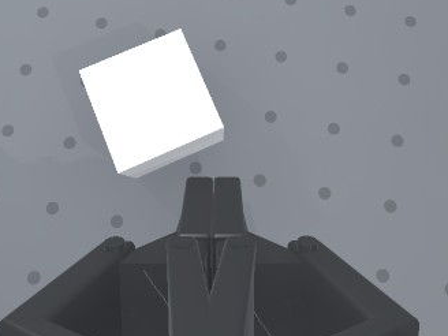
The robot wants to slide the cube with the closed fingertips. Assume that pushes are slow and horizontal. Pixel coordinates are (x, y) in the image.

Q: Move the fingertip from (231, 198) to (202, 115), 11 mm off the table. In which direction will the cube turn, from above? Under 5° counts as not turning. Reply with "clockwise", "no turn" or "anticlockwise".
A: anticlockwise
